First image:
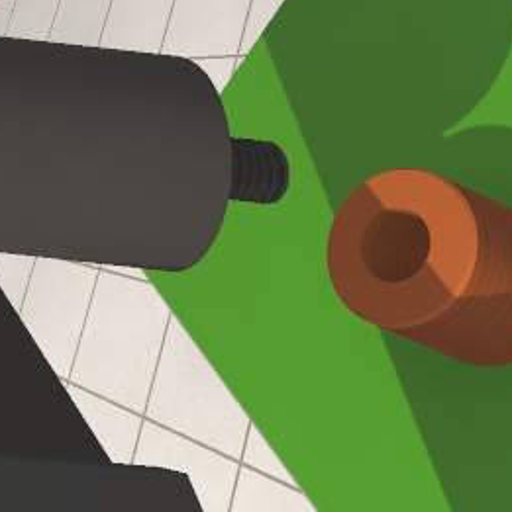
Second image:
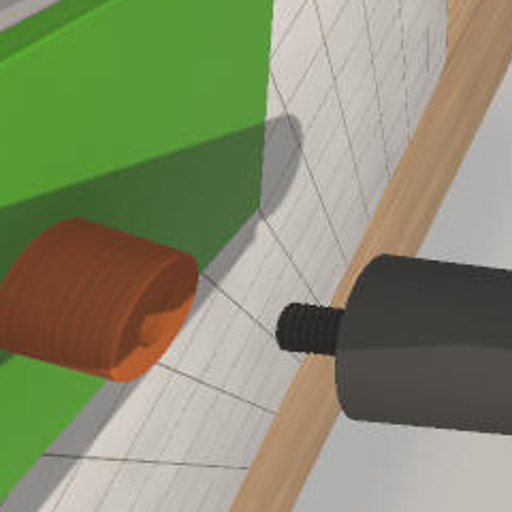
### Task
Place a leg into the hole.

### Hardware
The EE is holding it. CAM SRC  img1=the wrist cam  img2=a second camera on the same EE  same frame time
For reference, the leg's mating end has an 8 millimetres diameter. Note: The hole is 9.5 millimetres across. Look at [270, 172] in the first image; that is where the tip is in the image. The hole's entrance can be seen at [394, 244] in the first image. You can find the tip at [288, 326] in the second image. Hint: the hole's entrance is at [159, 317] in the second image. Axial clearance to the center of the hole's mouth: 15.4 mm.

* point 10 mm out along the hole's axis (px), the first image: [329, 216]
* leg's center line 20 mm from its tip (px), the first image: [118, 155]
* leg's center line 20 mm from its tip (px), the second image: [416, 340]
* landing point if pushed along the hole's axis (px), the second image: [183, 293]
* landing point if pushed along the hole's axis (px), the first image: [366, 215]
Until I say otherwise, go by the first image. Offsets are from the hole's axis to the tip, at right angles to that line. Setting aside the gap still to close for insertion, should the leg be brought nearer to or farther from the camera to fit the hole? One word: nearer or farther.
nearer
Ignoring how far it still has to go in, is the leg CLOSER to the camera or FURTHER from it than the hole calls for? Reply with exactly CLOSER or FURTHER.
FURTHER
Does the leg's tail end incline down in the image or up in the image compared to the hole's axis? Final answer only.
down
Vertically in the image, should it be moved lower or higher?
Lower
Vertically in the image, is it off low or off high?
High
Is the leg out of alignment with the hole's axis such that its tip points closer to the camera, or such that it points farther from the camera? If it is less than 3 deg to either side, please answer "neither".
closer
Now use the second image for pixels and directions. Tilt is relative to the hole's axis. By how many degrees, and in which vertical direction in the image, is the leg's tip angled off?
10.8° down
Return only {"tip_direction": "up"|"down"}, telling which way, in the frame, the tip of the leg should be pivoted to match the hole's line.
{"tip_direction": "up"}
